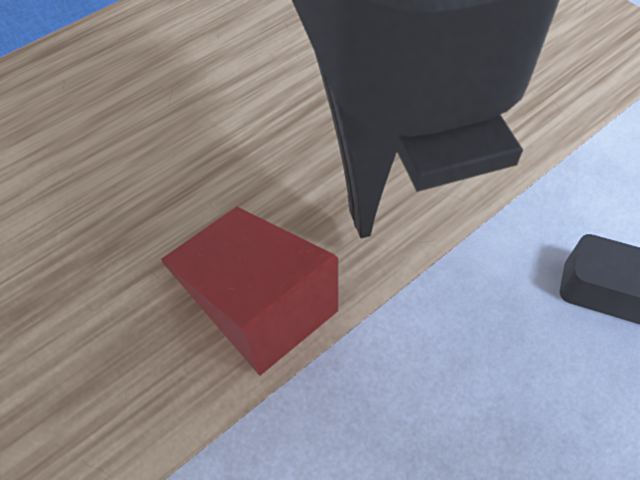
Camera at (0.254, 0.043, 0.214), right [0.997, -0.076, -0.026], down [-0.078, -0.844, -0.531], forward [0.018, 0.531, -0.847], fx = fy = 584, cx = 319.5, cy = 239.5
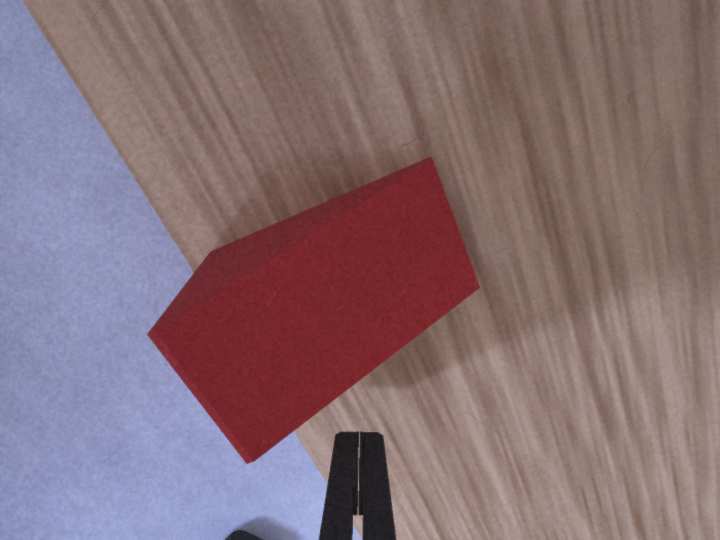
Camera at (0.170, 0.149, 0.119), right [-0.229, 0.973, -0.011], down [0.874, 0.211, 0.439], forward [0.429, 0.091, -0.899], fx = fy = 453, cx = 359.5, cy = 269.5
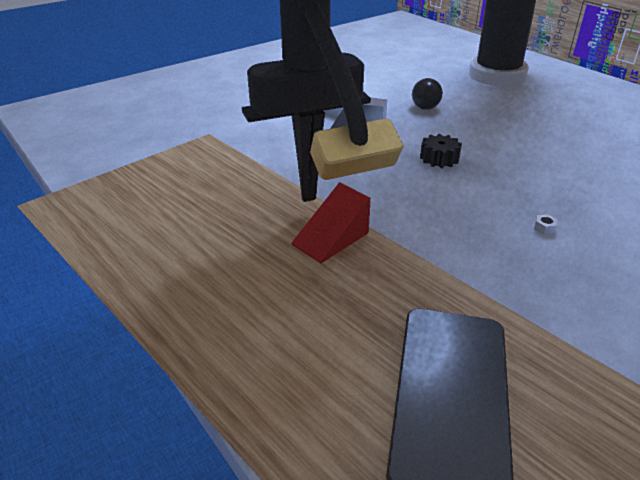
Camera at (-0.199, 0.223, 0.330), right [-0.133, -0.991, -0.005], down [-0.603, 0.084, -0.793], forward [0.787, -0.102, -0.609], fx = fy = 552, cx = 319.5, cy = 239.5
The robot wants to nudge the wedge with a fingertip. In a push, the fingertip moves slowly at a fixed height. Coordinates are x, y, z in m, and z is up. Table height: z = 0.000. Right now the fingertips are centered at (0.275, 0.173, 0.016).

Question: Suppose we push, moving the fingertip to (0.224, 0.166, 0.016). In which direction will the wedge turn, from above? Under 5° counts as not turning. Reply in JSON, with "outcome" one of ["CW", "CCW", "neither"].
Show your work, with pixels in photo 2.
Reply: The push goes from (359, 436) to (381, 291).
In photo 2, it goes mostly up.
The center of mass is at (310, 304).
The push's line passes right of the center of mass.
Pushing up, right of the center of mass, turns it counterclockwise.
Answer: {"outcome": "CCW"}
